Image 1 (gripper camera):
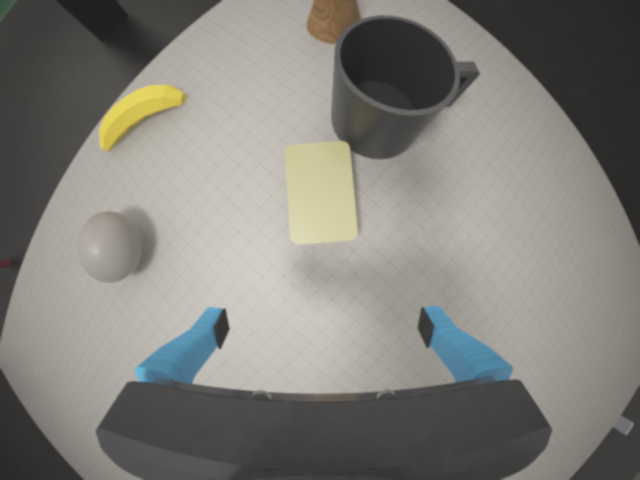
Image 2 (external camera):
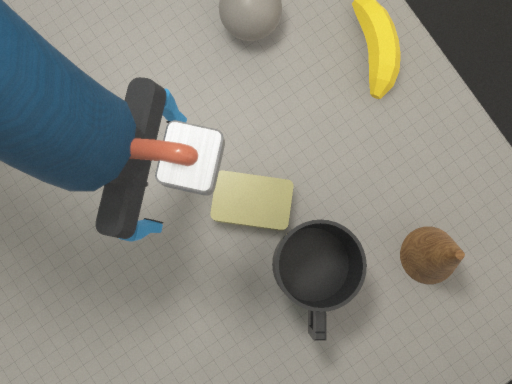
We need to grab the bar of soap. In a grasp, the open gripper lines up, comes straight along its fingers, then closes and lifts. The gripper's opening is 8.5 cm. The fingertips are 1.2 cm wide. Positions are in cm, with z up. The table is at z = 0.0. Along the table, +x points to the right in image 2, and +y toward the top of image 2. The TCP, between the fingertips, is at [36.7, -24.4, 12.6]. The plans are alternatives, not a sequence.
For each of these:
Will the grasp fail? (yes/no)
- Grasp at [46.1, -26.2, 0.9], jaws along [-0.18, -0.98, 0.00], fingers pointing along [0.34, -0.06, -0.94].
no
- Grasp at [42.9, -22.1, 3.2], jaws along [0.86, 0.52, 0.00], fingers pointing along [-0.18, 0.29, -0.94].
yes
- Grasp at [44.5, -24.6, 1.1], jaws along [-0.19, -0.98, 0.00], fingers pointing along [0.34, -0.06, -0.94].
no
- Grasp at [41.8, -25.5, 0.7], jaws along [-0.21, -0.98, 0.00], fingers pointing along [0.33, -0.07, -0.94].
no
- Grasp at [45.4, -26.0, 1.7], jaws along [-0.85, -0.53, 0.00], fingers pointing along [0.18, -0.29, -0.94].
yes
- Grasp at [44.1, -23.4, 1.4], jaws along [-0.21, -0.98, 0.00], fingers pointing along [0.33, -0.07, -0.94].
yes
